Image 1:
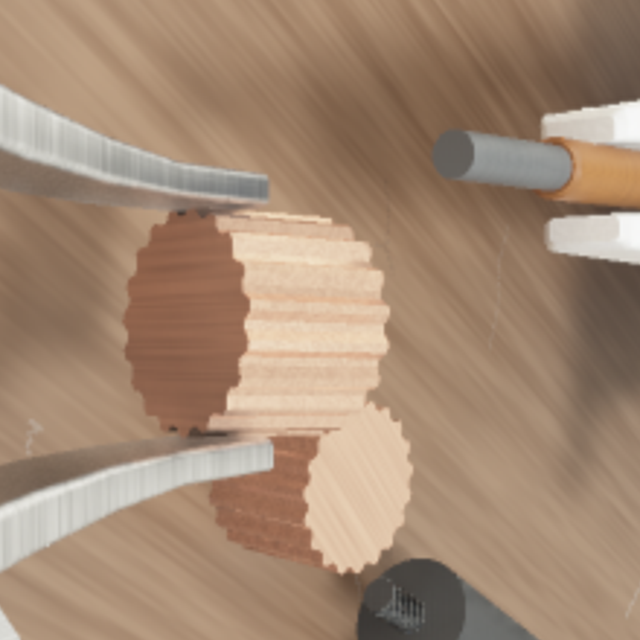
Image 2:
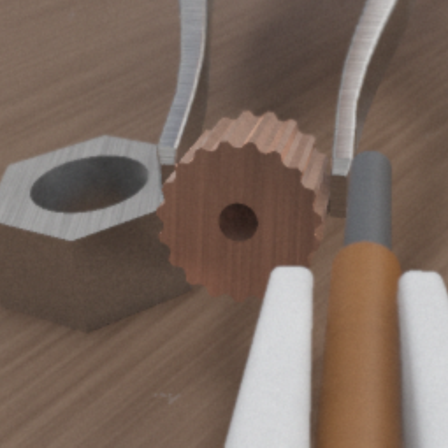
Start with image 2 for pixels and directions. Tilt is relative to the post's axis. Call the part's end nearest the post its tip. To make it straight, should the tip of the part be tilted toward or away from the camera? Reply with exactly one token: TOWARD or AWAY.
AWAY
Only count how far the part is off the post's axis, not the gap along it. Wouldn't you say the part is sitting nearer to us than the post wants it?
No
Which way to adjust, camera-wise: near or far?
Near.
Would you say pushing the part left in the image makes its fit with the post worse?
Yes
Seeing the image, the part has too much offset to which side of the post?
The left
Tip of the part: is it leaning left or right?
Left.
